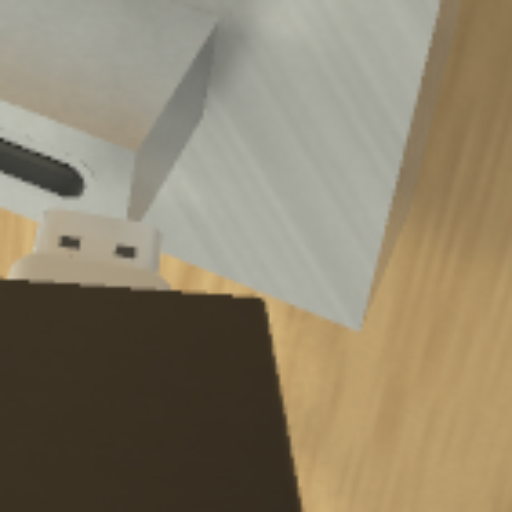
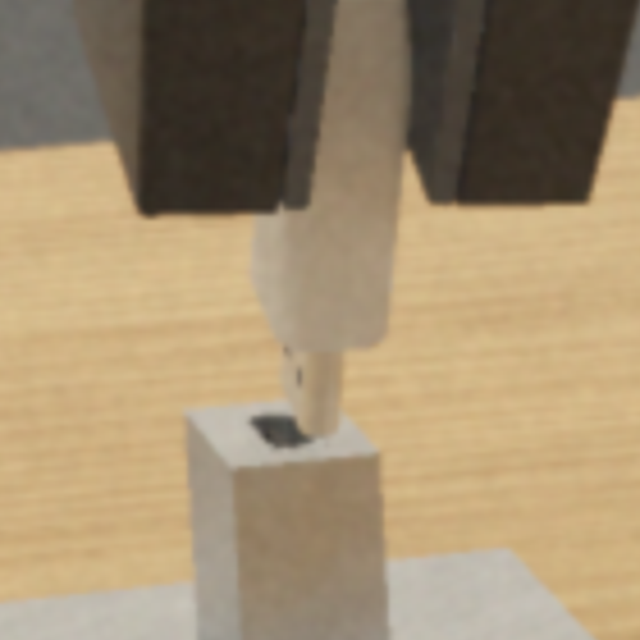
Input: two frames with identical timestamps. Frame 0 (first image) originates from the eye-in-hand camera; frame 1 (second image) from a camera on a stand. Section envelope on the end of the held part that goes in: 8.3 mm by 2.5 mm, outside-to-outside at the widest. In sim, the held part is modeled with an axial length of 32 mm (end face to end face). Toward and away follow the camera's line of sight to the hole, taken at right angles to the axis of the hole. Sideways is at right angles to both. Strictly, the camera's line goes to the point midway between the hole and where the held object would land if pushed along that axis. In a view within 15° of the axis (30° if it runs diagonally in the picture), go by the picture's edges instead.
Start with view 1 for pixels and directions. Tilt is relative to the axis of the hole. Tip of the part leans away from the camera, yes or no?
Yes
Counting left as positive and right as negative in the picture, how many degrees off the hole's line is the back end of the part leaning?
-15°
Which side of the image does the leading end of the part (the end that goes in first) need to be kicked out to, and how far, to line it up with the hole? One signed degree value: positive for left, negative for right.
-15°
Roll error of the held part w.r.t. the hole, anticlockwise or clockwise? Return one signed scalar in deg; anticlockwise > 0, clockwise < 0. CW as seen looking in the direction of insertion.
+1
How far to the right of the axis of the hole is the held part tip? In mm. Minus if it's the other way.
+7
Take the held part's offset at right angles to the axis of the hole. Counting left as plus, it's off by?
-7 mm
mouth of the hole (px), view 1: (26, 164)
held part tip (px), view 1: (100, 227)
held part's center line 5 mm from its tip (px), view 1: (92, 279)
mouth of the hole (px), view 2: (281, 431)
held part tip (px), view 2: (308, 407)
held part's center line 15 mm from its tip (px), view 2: (327, 201)
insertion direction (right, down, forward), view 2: [0.01, 0.96, 0.29]
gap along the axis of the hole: 3 mm
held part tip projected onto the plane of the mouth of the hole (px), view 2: (311, 457)
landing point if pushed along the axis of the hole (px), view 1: (120, 196)
